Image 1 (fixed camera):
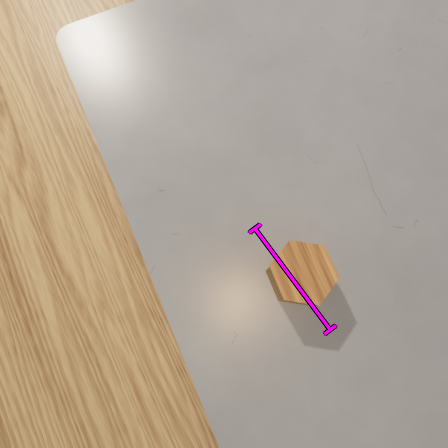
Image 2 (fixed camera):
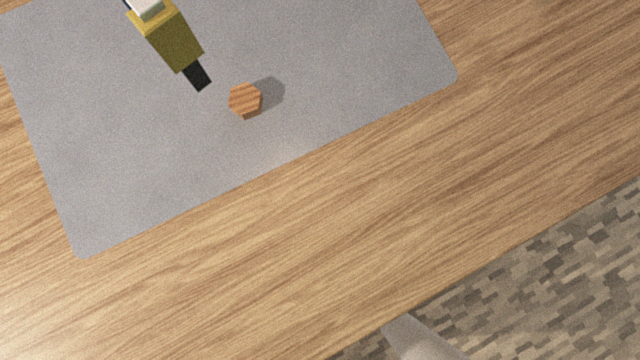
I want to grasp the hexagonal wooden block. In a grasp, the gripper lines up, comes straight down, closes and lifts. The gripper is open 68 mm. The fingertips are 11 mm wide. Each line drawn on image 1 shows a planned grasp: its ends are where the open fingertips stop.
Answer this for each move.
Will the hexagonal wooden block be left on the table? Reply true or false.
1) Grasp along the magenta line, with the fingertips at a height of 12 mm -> false
